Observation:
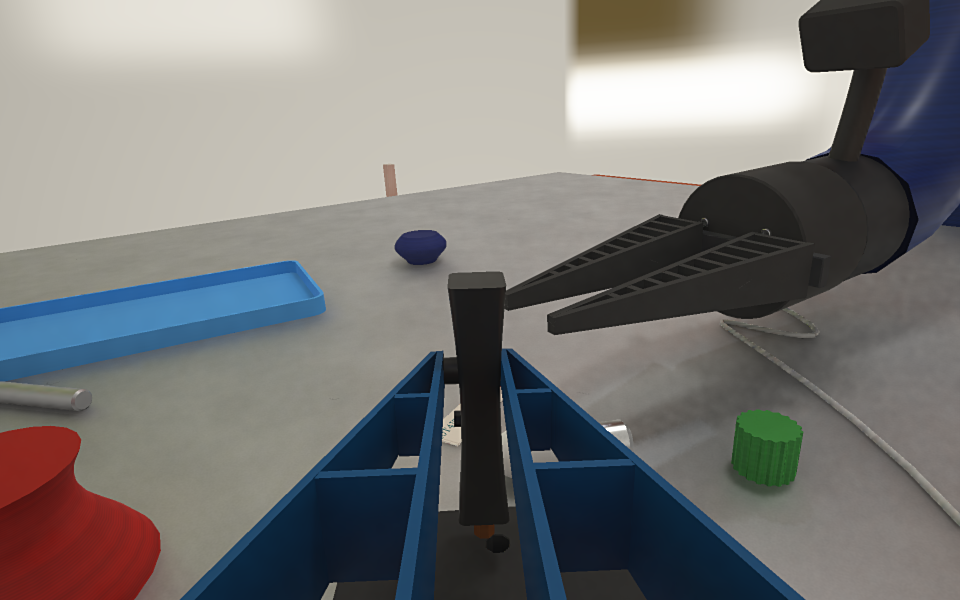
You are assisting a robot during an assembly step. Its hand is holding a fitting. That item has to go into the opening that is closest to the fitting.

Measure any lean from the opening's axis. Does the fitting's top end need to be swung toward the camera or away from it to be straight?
The top end needs to be swung toward the camera.

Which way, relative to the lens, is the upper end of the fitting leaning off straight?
Away from the lens

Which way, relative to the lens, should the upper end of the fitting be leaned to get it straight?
Toward the lens

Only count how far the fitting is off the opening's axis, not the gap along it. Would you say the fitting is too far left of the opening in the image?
Yes

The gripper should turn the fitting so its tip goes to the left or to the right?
So the tip goes to the right.

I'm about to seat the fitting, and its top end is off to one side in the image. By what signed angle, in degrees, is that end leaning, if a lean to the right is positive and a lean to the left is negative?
2°
